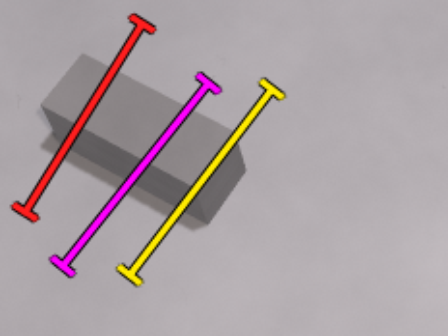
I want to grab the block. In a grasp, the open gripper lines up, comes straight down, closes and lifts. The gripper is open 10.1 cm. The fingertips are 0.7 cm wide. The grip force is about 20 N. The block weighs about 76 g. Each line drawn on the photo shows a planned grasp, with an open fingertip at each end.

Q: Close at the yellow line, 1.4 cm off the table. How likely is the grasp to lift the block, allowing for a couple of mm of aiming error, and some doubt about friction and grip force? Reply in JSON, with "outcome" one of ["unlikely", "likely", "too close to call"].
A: {"outcome": "likely"}
